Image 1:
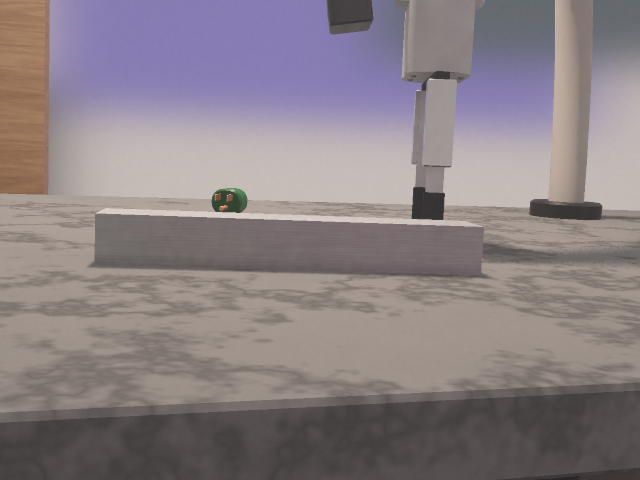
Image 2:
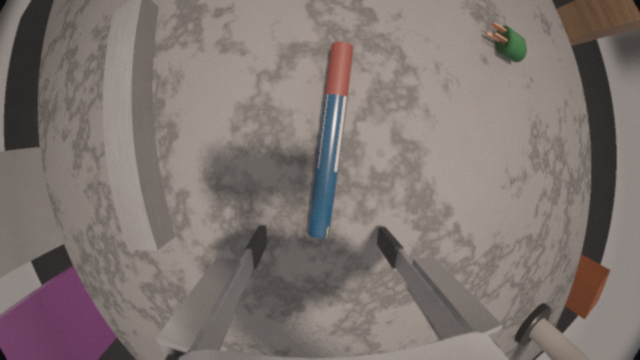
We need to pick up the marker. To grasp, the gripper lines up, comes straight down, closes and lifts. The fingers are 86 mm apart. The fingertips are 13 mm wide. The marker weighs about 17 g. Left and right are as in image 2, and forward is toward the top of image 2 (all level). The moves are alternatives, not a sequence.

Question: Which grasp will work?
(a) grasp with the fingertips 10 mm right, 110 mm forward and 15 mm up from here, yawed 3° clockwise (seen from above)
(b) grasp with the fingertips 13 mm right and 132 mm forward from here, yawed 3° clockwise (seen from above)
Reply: (b)

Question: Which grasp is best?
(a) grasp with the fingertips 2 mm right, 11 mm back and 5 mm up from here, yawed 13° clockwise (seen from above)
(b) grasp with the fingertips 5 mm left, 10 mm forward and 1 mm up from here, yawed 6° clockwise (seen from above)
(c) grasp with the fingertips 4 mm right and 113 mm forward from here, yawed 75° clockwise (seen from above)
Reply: (b)

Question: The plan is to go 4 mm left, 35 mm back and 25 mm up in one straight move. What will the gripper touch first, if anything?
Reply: Nothing

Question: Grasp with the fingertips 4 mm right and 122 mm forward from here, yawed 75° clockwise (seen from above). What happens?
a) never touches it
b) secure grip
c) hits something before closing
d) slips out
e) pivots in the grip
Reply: c

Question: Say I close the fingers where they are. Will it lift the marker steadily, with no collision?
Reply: Yes

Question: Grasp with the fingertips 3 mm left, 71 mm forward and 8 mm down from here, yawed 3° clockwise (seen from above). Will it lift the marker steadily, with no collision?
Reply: No.

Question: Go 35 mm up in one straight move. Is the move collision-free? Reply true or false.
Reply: true
